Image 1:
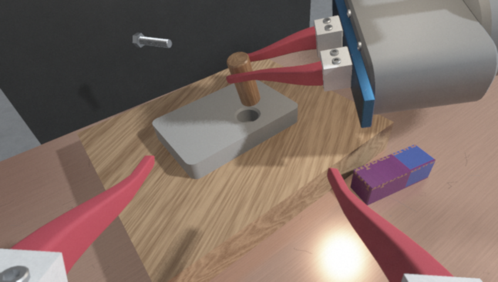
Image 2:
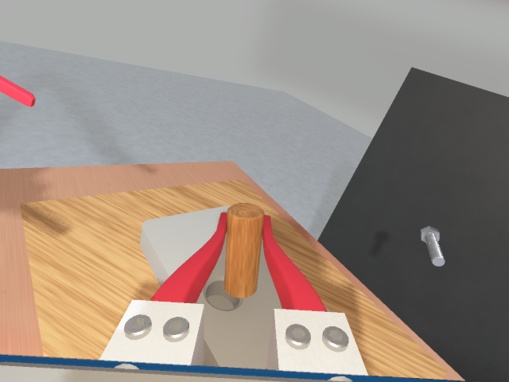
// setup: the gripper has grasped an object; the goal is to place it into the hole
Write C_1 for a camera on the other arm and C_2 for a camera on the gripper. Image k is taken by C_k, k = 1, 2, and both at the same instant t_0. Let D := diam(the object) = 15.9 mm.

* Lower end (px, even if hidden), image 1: (250,99)
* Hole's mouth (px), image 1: (247,114)
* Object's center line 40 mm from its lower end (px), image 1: (237,60)
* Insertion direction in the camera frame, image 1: [0.08, 0.74, 0.66]
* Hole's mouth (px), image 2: (224,292)
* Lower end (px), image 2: (240,287)
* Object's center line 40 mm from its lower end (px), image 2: (245,212)
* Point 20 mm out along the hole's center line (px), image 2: (234,264)
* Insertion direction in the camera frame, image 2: [-0.29, 0.82, 0.50]
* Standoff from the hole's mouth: 10 mm
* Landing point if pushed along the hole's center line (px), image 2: (235,300)
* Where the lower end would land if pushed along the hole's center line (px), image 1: (251,109)

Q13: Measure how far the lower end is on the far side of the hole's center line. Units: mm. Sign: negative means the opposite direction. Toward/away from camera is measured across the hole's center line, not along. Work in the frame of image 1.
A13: 6

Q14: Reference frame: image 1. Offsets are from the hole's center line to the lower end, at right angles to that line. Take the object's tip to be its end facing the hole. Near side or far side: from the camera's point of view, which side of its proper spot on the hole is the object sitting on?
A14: Far side

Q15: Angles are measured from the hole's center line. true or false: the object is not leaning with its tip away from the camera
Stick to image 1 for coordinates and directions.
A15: false

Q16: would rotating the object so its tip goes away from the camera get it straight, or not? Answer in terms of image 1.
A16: no

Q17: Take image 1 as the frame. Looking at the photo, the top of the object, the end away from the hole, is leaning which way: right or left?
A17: left

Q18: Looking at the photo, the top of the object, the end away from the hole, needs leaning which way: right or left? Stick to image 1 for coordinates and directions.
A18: right
